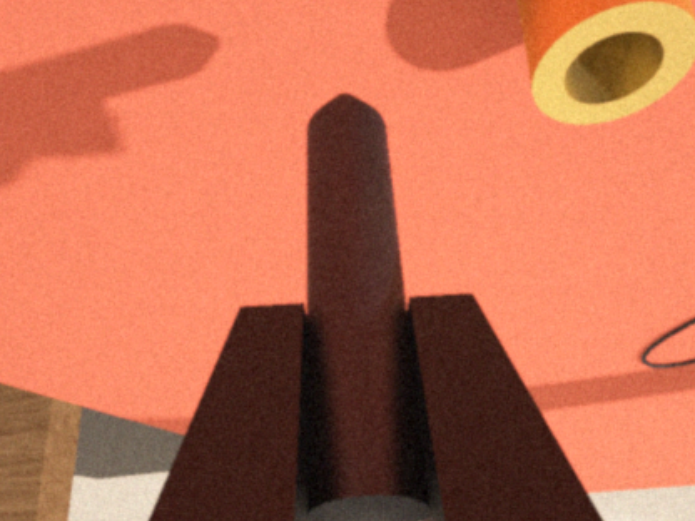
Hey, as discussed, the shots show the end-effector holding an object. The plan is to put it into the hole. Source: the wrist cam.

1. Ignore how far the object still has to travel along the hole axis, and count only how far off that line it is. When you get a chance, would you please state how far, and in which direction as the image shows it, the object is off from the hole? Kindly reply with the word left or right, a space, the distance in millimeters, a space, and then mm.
left 36 mm
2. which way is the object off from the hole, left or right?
left
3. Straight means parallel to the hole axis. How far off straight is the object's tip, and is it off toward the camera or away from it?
12°, away from the camera
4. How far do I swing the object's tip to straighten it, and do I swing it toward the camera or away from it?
12°, toward the camera
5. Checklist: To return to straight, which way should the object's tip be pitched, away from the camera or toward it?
The tip should be pitched 12° toward the camera.
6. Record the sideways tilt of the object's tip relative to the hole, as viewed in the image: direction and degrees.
Left, 4°
